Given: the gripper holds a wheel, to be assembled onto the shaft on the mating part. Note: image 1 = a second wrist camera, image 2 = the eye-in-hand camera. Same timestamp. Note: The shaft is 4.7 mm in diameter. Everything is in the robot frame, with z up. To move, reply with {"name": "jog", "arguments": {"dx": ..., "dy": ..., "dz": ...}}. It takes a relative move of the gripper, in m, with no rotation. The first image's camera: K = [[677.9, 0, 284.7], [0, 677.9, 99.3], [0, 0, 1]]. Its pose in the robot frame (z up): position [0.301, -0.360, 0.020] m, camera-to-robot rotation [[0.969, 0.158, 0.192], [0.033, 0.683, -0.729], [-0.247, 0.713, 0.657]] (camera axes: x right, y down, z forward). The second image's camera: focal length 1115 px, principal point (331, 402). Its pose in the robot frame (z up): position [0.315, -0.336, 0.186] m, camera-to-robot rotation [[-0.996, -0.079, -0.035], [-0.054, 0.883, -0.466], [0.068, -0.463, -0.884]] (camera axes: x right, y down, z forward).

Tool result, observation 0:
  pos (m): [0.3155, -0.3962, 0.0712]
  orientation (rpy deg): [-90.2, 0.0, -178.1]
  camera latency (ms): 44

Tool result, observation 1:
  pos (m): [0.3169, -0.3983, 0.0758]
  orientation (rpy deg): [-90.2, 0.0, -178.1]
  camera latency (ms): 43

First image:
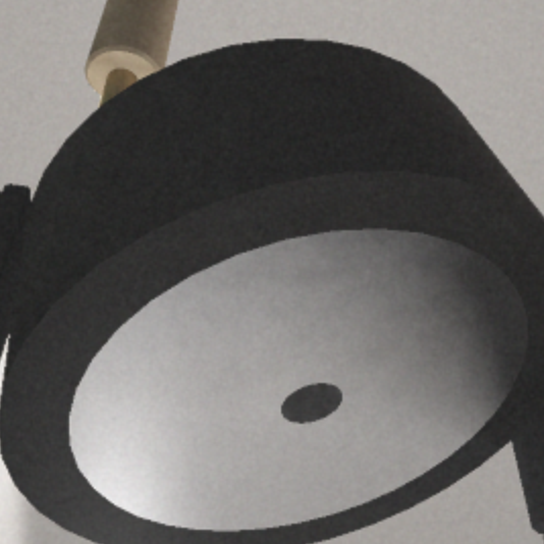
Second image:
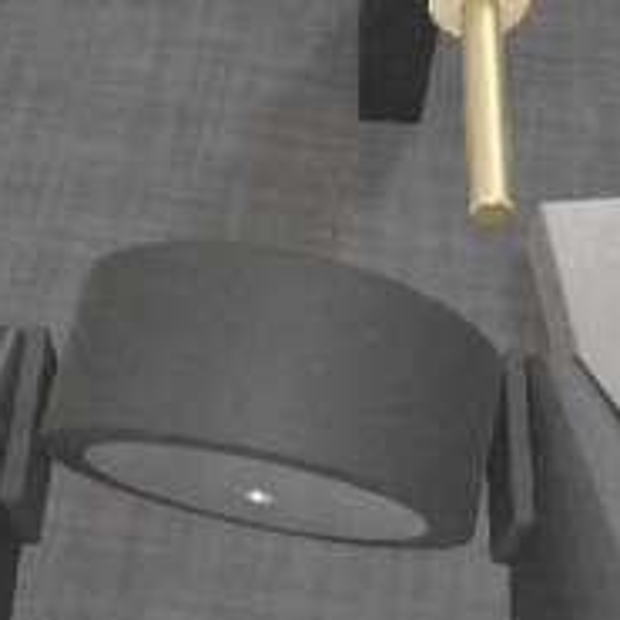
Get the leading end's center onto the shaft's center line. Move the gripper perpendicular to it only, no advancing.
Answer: {"name": "jog", "arguments": {"dx": -0.0200, "dy": -0.0007, "dz": 0.0151}}

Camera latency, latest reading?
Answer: 43 ms

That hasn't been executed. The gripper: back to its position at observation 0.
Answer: {"name": "jog", "arguments": {"dx": -0.0014, "dy": 0.0021, "dz": -0.0046}}
